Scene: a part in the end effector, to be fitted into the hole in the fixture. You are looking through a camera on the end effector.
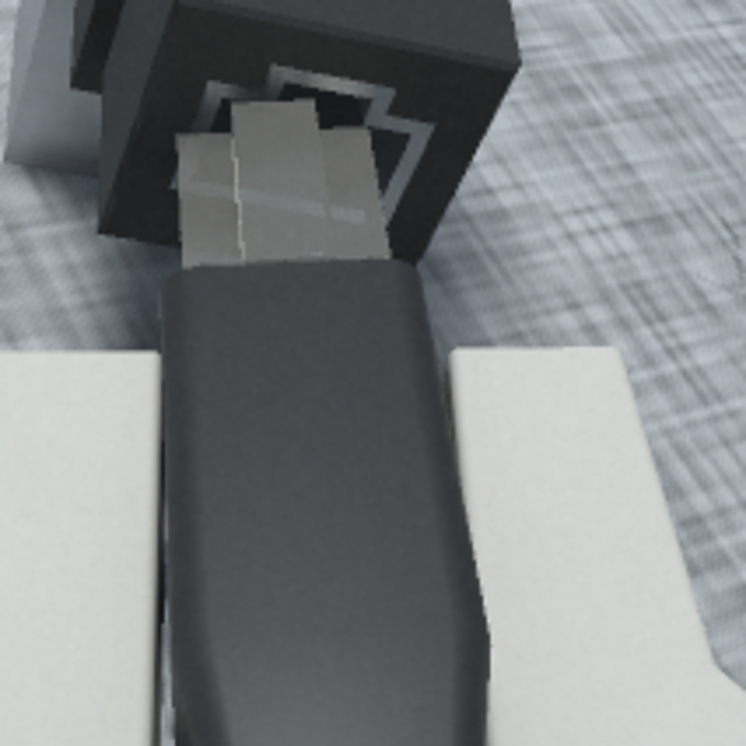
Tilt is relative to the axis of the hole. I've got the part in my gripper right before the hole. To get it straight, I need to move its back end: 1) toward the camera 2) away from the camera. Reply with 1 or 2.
2
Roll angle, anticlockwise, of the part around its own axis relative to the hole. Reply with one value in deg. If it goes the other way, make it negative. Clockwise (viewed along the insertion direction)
16.0
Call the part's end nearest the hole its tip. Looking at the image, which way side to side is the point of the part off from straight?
Left
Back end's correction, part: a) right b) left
b
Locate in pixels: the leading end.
(272, 171)
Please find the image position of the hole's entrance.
(301, 156)
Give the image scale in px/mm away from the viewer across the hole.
11.4
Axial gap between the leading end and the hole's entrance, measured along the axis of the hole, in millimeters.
1.7 mm
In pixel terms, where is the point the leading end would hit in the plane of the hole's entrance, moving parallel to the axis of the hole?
(271, 152)
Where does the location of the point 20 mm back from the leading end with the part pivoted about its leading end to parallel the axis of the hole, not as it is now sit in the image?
(285, 430)
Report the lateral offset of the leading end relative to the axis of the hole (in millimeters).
1.9
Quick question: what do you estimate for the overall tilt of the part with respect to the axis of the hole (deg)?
7.2
